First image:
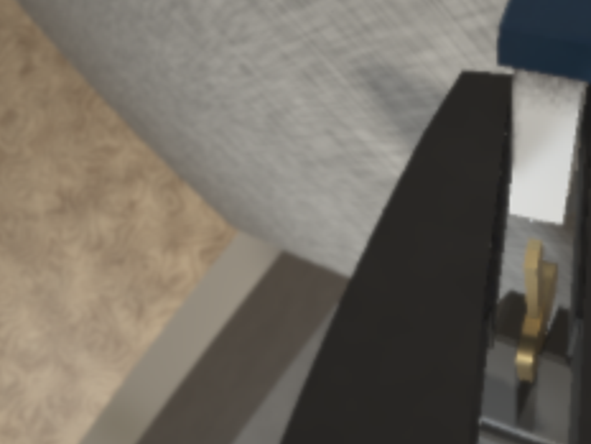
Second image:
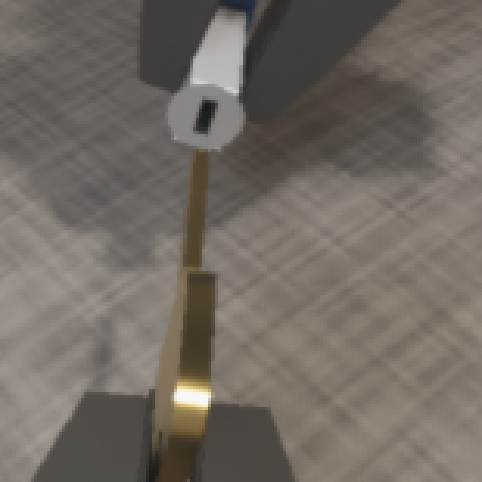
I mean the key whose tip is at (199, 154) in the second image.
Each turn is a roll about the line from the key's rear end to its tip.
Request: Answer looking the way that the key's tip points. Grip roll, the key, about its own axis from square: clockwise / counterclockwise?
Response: clockwise
